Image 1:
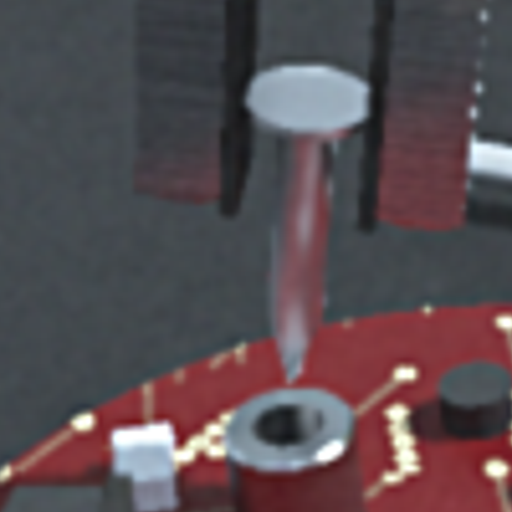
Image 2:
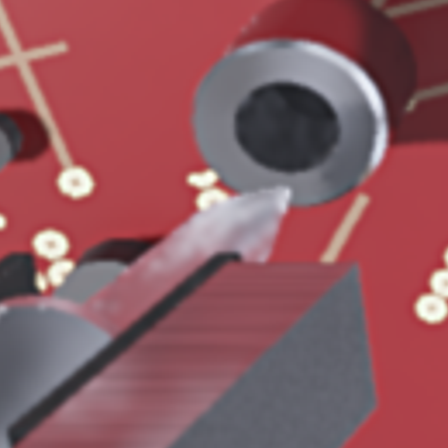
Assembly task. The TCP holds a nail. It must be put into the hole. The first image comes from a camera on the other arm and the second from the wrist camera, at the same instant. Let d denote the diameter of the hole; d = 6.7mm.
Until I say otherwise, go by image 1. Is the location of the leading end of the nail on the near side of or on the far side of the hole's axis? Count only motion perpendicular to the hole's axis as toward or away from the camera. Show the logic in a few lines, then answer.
Image 1: tip at [291, 379], hole at [288, 424]
Image 2: tip at [284, 192], hole at [287, 127]
Let g be the gap along the axis, d the offset away from image 1's camera, and s the offset to the right in image 1
s ≈ 0.9 mm
In image 1 it looks 4.1 mm out along the axis: 0.82 g + 0.58 d = 4.1
In image 2 it looks 2.2 mm across the axis (right is positive): 0.76 d - 0.65 s = 2.2
Solving: g = 2.4 mm, d = 3.7 mm
=> far side
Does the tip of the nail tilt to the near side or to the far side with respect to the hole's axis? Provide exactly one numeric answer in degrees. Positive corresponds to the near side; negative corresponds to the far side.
-4
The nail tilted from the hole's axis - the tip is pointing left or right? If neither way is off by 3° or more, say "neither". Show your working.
Tip at [291, 379]
30 mm back along its center line: [308, 98]
If it were straight, that would be at [249, 91]
The difference has a component of 57.6 px right
At about 11.74 px/mm, that's 57.6 / 11.74 = 4.9 mm
Its rear end leans asin(4.9 / 30) = 9° that way, so its tip points left
=> left
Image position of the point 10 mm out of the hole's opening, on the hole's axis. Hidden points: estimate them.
[274, 333]
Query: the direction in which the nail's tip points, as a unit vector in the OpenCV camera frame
[-0.07, 0.84, 0.54]
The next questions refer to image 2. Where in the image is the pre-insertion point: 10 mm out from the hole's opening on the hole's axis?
[247, 185]
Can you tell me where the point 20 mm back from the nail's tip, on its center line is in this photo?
[135, 318]
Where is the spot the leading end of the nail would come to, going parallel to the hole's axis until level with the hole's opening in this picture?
[293, 178]
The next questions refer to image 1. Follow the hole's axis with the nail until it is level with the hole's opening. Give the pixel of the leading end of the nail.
[294, 400]
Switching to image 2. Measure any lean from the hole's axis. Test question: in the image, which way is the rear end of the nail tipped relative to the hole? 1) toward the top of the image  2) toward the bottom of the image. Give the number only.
1
